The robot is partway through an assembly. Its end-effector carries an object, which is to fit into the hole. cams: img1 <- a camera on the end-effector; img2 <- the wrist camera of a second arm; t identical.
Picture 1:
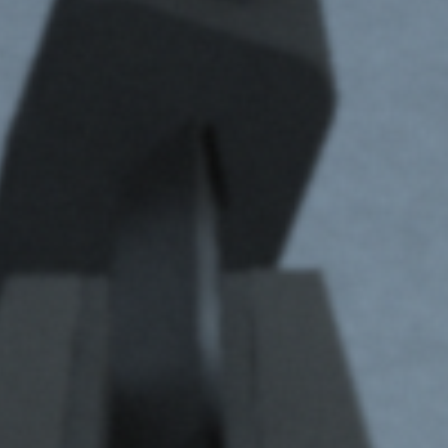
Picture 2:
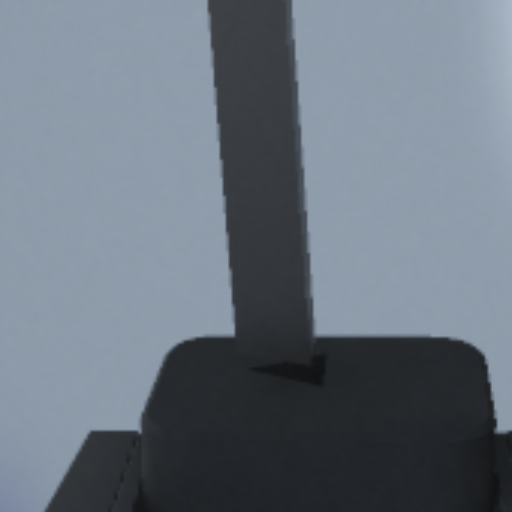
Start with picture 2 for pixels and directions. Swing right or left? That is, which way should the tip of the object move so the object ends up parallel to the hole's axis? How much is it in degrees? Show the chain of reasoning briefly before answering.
Tip at (287, 350)
30 mm back along its center line: (266, 70)
If it were straight, that would be at (284, 69)
The difference has a component of 17.9 px left
At about 9.93 px/mm, that's 17.9 / 9.93 = 1.8 mm
Its rear end leans asin(1.8 / 30) = 3° that way, so its tip points right
=> left, 3°
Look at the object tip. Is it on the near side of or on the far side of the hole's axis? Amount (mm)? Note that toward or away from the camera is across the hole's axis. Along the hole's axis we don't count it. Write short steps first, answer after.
Picture 2: tip at (287, 350), hole at (298, 369)
Picture 1: tip at (177, 167), hole at (194, 172)
Let g be the gap along the axis, d the offset away from picture 2's camera, and s the offset to the right in picture 2
s ≈ -1.2 mm
In picture 2 it looks 2.0 mm out along the axis: 0.93 g + 0.36 d = 2.0
In picture 1 it looks -1.6 mm across the axis (right is positive): 0.96 d - 0.26 s = -1.6
Solving: g = 2.9 mm, d = -2.0 mm
=> near side, 2.0 mm
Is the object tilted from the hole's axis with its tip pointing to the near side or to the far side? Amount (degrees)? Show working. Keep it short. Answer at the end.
If it were straight, the object would be seen about 69° from end-on
It's seen about 69° from end-on
Its rear end leans 69 - 69 = 0°
=> 0°
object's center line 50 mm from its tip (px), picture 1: (176, 375)
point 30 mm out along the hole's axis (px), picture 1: (193, 304)
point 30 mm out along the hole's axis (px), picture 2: (296, 93)
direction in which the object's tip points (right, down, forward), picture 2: [0.06, 0.97, 0.22]
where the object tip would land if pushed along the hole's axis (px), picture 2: (287, 376)
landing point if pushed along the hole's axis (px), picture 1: (177, 156)
